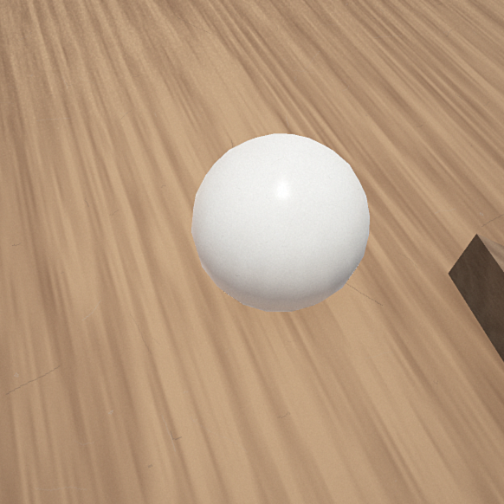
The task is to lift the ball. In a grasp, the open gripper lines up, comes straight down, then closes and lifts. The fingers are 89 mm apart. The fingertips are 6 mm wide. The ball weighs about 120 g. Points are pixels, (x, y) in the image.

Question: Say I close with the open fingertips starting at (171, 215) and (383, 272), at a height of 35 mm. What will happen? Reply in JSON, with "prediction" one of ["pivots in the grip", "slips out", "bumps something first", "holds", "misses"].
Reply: {"prediction": "holds"}
